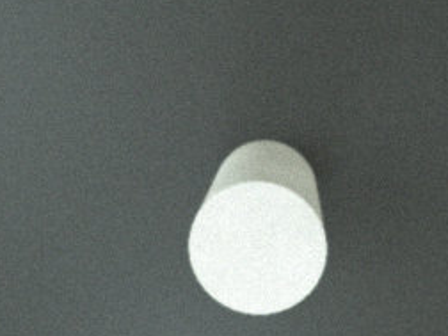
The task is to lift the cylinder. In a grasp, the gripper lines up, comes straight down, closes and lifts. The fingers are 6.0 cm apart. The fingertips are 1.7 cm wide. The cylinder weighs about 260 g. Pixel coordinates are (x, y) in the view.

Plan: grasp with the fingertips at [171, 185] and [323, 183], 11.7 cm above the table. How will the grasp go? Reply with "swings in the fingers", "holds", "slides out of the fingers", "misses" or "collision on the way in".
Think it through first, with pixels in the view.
Way in: clear.
Between the pads: nothing. They close 0.7 cm short of it.
Answer: misses
